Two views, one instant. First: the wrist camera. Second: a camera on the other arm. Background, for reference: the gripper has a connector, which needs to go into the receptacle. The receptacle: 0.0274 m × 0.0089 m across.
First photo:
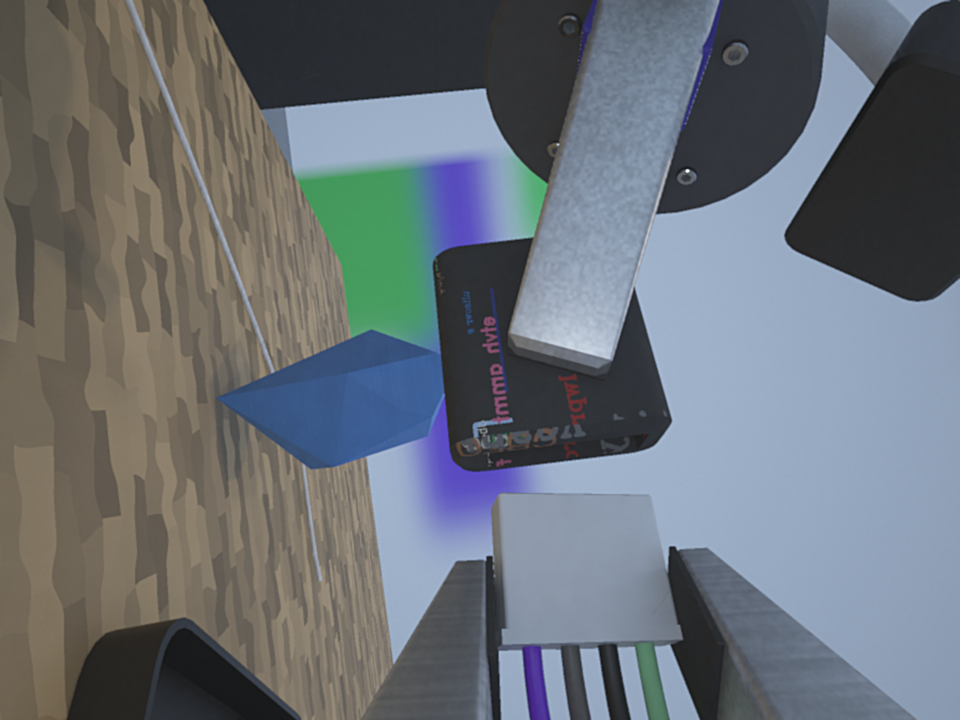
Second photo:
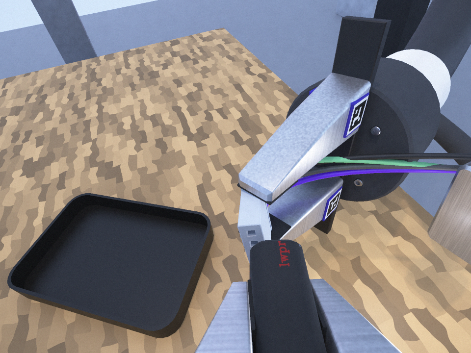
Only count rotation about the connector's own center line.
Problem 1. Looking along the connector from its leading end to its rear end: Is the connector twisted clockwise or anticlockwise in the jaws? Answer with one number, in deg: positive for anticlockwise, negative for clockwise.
11
